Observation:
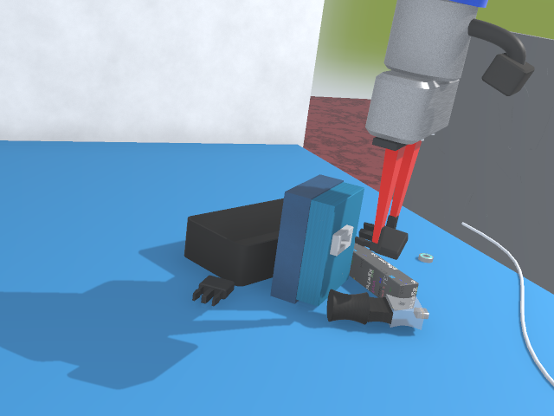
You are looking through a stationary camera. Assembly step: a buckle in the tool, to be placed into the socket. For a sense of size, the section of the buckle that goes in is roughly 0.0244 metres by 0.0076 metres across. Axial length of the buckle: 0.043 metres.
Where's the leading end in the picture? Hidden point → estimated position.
[359, 232]

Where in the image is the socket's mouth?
[345, 241]

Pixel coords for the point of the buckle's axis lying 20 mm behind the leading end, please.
[379, 239]

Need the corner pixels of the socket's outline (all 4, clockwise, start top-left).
[341, 240], [350, 233], [349, 241], [339, 249]

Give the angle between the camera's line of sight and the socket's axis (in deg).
74

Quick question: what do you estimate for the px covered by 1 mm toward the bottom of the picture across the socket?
1.1

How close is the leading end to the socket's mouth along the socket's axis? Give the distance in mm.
11.7 mm

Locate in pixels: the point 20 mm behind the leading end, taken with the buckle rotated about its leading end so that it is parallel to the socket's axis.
[380, 238]

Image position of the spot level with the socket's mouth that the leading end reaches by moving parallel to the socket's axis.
[348, 229]

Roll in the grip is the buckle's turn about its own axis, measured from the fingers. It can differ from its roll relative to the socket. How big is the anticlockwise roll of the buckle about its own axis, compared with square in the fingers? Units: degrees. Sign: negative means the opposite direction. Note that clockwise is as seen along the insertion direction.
30

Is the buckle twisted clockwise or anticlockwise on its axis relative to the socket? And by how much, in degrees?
30° anticlockwise

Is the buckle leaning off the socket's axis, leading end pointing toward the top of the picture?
Yes

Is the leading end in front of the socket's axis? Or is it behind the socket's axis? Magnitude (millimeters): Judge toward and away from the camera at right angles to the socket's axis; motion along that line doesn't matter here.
Hard to tell from this view: somewhere between 10.0 mm in front and 4.0 mm behind. A closer look or another angle would help.
